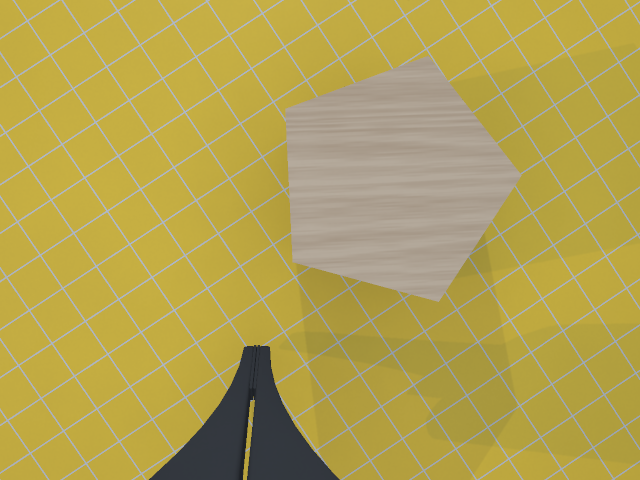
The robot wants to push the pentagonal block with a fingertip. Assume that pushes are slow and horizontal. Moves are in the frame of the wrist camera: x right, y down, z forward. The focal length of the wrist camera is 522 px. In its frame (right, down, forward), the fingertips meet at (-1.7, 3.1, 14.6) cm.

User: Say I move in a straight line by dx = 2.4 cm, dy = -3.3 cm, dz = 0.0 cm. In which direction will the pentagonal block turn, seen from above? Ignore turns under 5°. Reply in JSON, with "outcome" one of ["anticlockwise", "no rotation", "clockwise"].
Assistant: {"outcome": "no rotation"}
